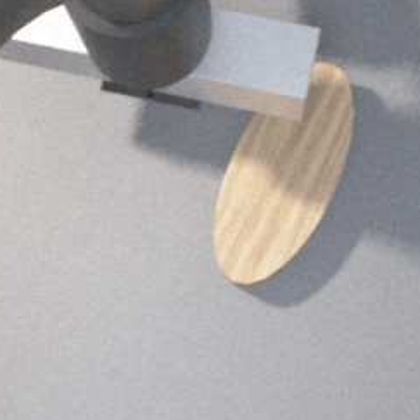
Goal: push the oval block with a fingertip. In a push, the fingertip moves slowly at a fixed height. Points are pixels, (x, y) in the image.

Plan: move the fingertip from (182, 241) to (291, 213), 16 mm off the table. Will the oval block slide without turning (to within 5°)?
No.
